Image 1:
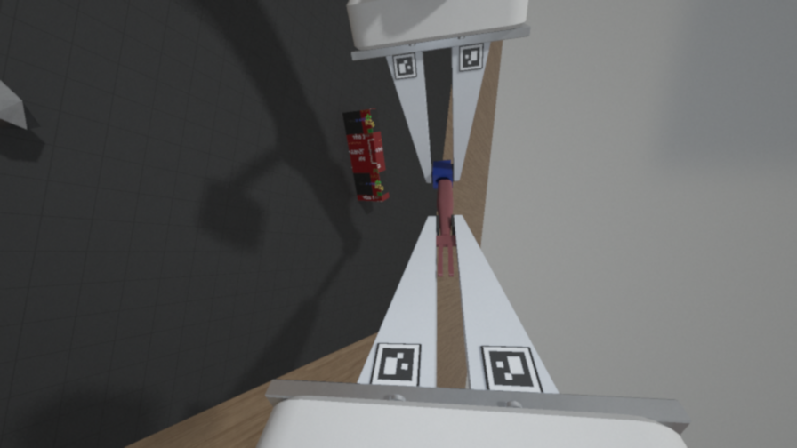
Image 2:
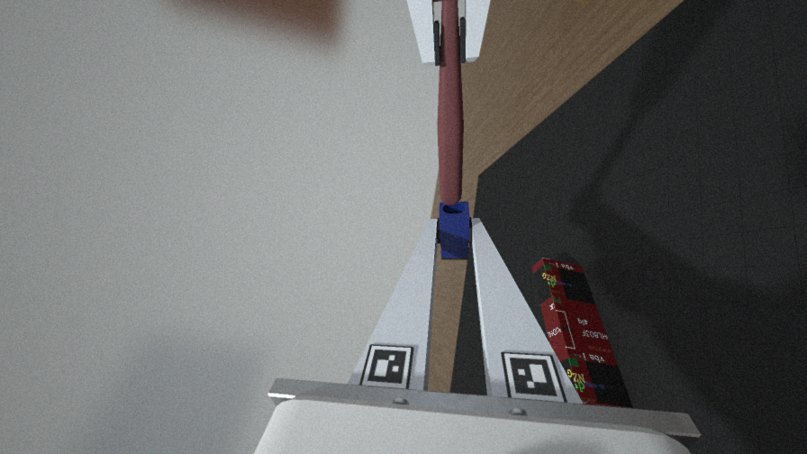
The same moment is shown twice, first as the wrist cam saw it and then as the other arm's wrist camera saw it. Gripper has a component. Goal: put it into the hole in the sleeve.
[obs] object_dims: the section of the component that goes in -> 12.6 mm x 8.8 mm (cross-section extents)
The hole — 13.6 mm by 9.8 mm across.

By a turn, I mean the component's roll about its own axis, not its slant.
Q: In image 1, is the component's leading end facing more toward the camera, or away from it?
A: away

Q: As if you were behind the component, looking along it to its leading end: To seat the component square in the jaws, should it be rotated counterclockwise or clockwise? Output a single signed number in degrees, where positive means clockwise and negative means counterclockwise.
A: 0

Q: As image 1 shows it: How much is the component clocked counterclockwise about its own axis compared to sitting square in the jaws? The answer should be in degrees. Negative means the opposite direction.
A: 0
